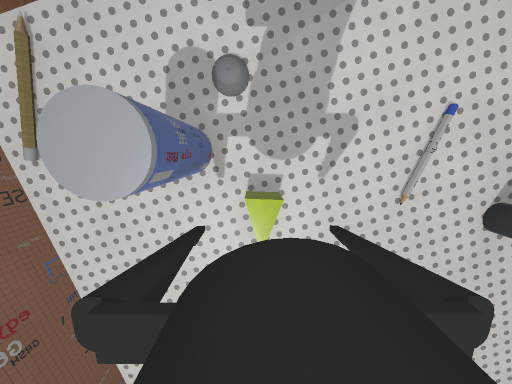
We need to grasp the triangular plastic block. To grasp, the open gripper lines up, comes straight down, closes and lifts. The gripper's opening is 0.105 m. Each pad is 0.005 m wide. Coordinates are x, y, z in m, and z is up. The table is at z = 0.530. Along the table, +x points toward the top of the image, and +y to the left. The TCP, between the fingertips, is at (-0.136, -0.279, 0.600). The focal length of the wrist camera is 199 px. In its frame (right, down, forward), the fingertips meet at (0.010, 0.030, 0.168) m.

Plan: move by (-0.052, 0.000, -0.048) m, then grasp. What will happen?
The fingers miss it, and close on air.

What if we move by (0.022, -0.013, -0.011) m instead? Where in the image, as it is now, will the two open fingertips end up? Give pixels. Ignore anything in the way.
(221, 199) and (340, 199)

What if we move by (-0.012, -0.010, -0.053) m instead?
(225, 220) and (320, 220)

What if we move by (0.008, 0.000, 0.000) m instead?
(204, 219) and (330, 218)

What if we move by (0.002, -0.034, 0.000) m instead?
(245, 225) and (370, 225)
